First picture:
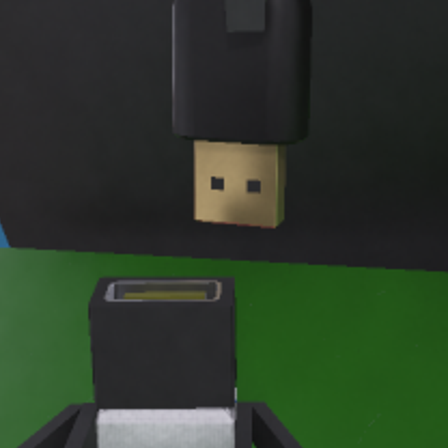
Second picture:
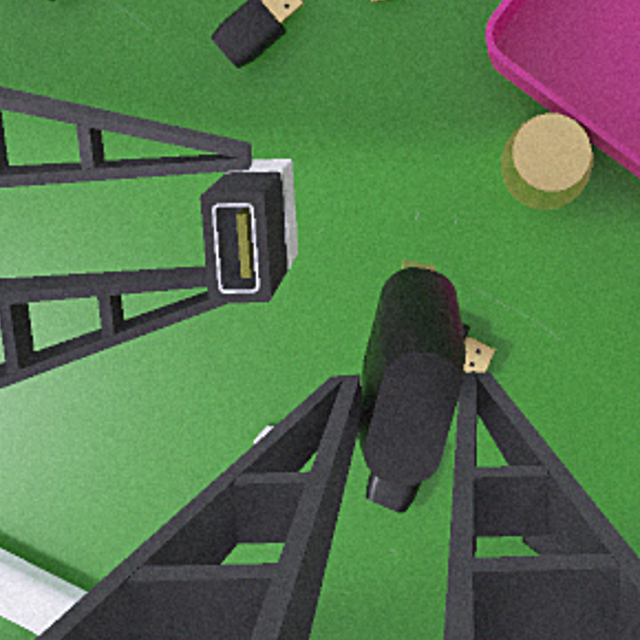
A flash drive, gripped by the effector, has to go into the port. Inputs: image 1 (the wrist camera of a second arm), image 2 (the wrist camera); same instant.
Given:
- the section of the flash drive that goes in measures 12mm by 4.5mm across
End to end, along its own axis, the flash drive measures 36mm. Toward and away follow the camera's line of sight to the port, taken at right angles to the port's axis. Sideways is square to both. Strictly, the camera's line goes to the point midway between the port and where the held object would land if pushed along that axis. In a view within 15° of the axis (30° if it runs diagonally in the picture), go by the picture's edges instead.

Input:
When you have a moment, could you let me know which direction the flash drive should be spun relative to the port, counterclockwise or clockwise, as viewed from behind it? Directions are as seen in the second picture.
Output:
Counterclockwise
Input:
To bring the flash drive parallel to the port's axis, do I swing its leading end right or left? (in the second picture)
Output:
Right
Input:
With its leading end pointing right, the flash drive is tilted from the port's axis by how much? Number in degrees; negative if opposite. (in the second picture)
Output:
-5
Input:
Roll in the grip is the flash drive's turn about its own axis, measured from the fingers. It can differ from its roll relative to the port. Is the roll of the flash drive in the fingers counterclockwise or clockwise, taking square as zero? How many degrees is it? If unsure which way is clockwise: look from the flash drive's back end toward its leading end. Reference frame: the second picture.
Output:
Clockwise, 16°
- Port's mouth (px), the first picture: (163, 291)
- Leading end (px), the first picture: (239, 221)
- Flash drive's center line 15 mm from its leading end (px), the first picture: (240, 116)
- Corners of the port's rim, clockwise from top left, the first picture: (113, 283), (217, 282), (216, 299), (107, 300)
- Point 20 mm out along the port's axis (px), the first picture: (156, 125)
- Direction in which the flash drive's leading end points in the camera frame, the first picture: [-0.01, 0.98, 0.22]
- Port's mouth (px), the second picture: (236, 248)
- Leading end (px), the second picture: (408, 299)
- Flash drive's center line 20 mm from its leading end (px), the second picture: (410, 358)
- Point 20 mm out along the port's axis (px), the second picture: (197, 296)
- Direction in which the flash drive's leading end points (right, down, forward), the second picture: [-0.09, -0.21, 0.97]
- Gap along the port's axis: 0 mm
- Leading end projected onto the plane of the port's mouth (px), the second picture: (408, 299)
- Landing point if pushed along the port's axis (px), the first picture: (239, 223)
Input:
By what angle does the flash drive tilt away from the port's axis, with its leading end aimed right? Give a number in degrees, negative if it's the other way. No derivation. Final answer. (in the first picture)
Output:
-2
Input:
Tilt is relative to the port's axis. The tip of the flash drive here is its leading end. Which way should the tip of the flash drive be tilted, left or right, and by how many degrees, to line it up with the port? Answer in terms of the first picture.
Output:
Right, 2 degrees
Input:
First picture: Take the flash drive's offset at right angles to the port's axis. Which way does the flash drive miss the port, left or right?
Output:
right
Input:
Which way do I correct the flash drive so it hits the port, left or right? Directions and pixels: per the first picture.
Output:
left
